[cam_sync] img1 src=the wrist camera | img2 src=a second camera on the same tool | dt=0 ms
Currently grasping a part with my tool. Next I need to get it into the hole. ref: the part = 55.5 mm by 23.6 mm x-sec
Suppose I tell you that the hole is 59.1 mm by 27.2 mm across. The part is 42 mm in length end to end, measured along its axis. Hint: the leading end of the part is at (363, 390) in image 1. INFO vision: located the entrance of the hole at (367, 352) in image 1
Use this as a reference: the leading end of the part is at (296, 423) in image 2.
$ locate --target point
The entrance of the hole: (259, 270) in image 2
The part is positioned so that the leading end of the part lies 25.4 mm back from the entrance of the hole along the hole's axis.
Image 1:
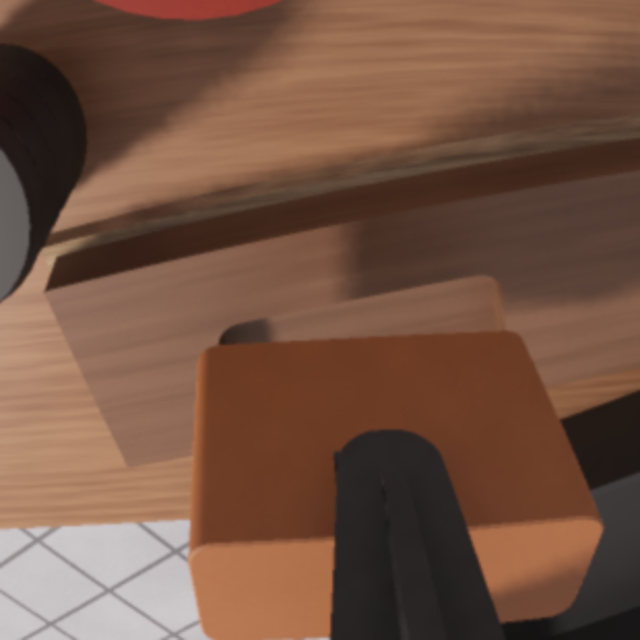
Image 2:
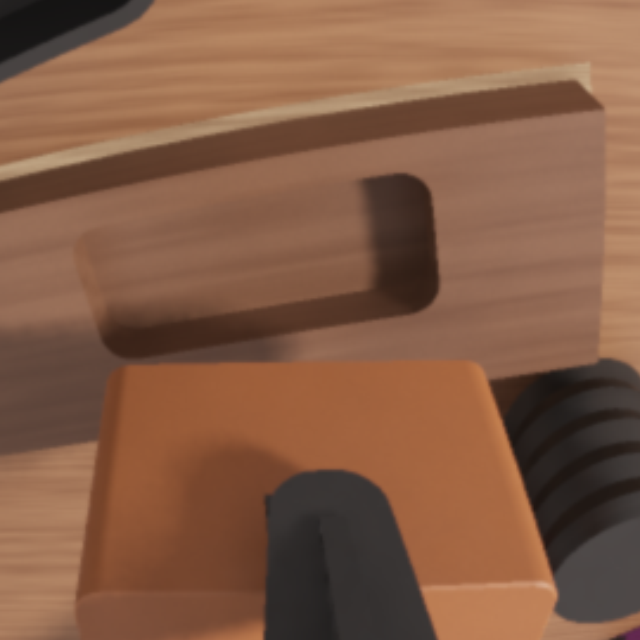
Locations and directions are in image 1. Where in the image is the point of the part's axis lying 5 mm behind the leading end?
(366, 410)
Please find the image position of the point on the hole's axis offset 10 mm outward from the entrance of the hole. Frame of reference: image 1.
(374, 383)
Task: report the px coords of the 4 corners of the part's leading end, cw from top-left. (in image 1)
(195, 345), (526, 328), (506, 430), (208, 448)
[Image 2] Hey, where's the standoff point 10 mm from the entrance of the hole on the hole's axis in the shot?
(262, 303)
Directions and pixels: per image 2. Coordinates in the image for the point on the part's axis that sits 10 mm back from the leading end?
(300, 469)
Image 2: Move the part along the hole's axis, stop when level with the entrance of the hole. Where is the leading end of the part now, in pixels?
(286, 326)
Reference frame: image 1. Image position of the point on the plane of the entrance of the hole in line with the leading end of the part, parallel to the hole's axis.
(346, 308)
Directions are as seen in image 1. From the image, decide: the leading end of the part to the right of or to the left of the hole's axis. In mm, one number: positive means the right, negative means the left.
-2.3
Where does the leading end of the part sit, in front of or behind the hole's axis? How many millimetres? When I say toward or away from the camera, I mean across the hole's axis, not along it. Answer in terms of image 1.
In front, 12.0 mm
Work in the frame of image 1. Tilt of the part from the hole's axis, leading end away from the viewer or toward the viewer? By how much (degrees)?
0 deg
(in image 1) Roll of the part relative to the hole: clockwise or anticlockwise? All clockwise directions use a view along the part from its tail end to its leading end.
Clockwise
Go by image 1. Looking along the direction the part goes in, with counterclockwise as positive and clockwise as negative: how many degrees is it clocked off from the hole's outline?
-10°
